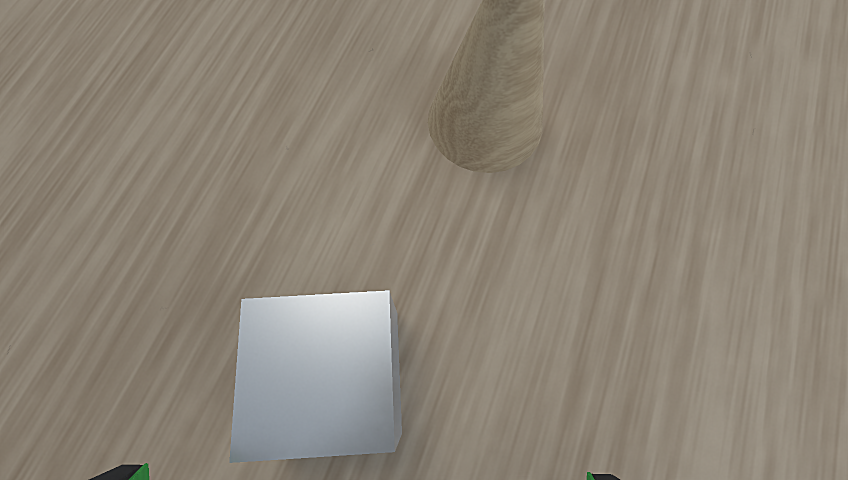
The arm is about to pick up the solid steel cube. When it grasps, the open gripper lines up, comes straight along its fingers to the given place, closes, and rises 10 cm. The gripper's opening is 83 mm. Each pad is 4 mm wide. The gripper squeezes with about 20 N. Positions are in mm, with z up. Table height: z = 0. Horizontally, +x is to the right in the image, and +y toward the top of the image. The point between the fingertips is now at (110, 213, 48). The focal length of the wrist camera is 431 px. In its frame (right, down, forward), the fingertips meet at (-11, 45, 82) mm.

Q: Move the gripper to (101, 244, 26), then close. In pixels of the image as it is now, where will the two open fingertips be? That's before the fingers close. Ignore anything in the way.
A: (186, 324) and (505, 330)

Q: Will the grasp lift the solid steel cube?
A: Yes
